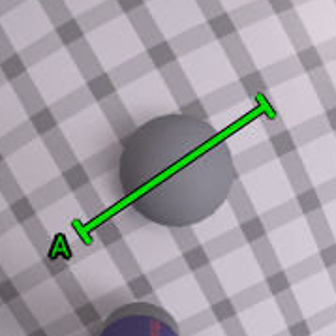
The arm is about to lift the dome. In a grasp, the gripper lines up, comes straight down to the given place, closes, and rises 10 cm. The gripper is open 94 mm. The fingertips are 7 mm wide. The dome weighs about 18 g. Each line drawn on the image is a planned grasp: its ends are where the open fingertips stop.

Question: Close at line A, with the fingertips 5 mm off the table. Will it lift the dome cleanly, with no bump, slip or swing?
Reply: Yes
